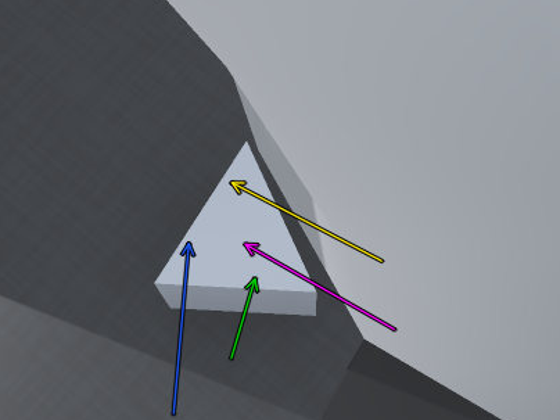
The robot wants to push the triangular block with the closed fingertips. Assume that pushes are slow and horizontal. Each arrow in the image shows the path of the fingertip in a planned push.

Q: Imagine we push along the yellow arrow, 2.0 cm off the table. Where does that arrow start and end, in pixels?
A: From (382, 261) to (232, 182)

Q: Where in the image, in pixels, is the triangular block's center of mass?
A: (243, 252)

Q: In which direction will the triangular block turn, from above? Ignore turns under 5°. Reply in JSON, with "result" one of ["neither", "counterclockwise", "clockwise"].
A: {"result": "counterclockwise"}
